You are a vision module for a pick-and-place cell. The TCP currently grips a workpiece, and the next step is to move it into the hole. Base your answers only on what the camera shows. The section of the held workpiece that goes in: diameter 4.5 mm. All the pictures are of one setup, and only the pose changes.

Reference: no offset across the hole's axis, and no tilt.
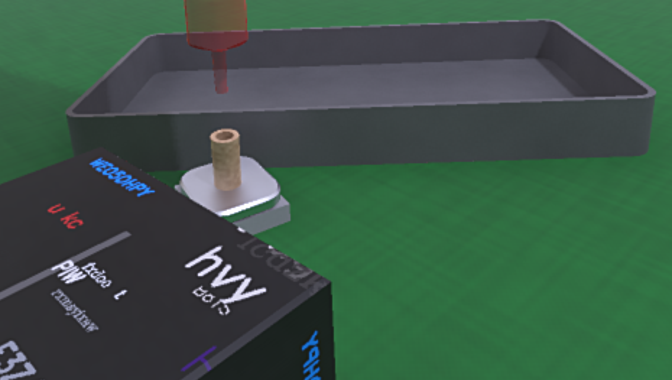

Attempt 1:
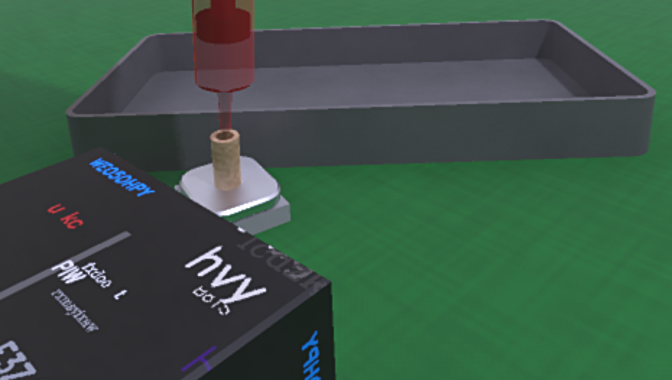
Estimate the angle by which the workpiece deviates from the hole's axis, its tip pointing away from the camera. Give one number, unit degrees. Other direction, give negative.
+2
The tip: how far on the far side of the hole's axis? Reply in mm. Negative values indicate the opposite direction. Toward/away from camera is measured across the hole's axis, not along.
+0.2
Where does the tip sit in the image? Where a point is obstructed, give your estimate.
(225, 128)
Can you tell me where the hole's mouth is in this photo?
(224, 135)
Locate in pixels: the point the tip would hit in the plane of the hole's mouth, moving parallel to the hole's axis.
(225, 135)
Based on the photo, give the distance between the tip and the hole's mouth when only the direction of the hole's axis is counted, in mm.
2.6 mm

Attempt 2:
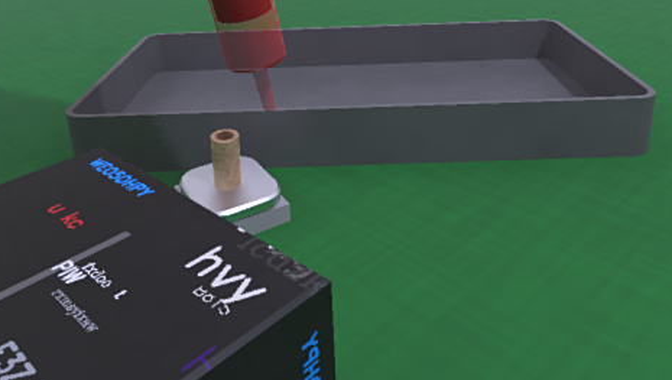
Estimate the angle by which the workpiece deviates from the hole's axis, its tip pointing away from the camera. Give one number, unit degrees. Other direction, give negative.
+2
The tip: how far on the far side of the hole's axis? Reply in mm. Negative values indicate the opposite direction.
-5.9
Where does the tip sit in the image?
(269, 108)
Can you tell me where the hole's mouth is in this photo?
(224, 135)
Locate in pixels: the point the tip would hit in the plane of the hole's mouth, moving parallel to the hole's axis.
(271, 141)
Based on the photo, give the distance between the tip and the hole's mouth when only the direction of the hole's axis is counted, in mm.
11.6 mm

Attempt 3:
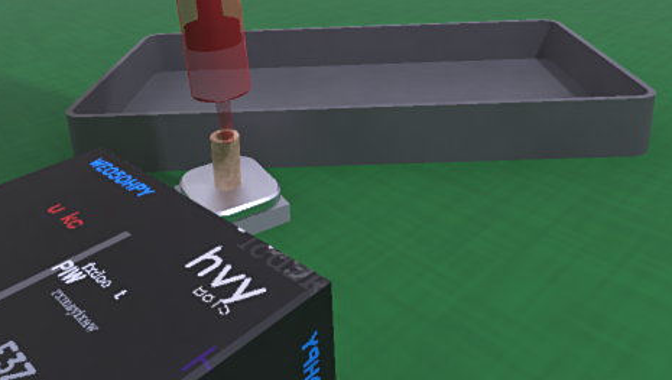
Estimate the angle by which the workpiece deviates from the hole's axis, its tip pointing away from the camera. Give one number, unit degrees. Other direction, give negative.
-3
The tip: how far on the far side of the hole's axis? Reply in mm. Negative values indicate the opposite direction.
-6.4
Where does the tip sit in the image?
(228, 141)
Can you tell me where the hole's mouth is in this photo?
(224, 135)
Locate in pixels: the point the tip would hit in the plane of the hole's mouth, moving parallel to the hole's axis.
(228, 145)
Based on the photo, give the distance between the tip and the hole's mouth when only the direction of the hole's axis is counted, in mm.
1.3 mm

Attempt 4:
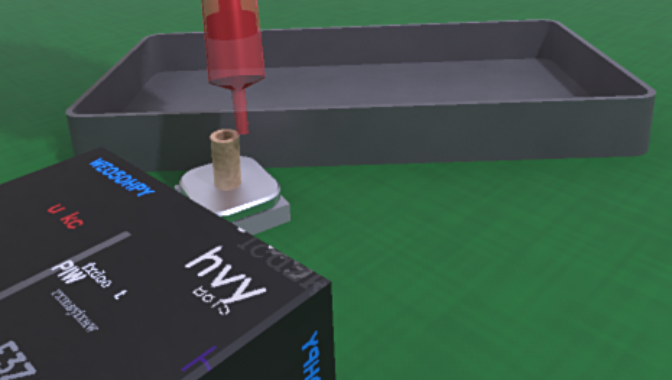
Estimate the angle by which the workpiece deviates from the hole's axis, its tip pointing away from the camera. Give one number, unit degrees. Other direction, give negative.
-32
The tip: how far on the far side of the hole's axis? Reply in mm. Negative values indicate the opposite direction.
-4.7
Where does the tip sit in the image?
(242, 133)
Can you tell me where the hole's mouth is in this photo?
(224, 135)
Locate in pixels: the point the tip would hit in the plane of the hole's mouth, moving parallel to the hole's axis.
(243, 141)
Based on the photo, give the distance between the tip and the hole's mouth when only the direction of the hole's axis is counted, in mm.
2.6 mm

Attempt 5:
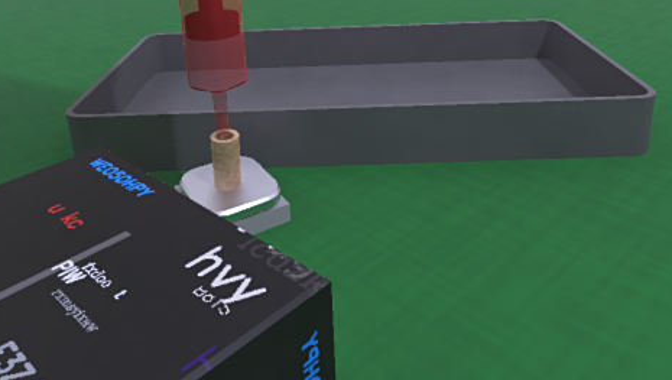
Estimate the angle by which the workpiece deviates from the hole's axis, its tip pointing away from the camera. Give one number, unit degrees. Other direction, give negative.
-5
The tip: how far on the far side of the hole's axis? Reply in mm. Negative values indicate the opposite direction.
-2.1
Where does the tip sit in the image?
(223, 132)
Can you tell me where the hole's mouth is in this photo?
(224, 135)
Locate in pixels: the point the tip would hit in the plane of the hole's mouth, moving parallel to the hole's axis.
(223, 138)
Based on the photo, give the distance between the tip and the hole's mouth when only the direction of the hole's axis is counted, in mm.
2.3 mm

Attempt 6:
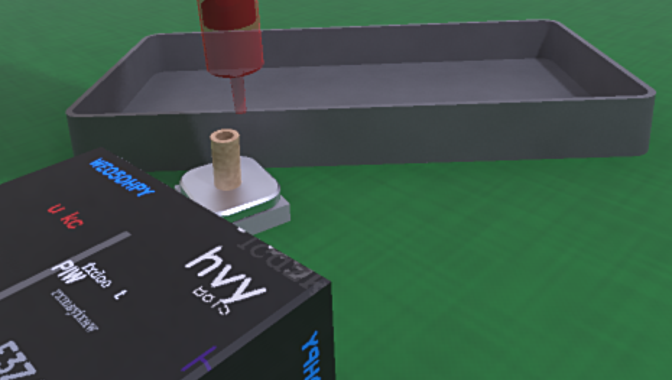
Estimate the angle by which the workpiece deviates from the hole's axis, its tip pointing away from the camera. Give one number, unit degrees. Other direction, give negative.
+4
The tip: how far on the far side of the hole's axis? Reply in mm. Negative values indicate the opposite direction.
+5.7
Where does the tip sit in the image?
(240, 111)
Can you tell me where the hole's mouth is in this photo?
(224, 135)
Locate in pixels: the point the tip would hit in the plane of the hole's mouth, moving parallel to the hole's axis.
(241, 126)
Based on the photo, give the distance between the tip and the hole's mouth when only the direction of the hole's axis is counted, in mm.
5.4 mm

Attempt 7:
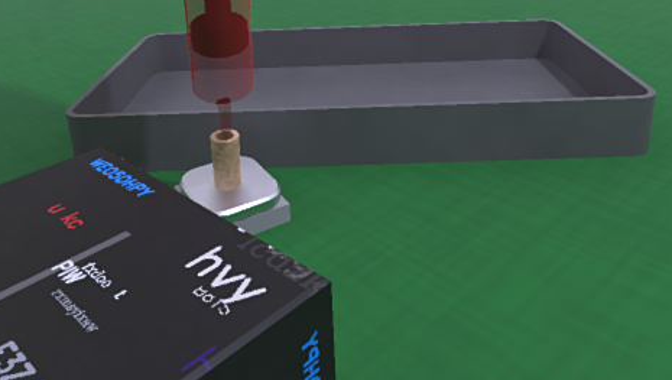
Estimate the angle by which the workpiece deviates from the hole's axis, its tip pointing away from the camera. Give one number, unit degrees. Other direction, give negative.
+12
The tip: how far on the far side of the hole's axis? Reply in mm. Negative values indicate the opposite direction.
-3.5
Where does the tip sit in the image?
(226, 129)
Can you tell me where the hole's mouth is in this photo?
(224, 135)
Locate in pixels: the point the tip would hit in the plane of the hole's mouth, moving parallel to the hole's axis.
(226, 140)
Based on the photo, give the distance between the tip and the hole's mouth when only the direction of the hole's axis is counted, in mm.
4.0 mm
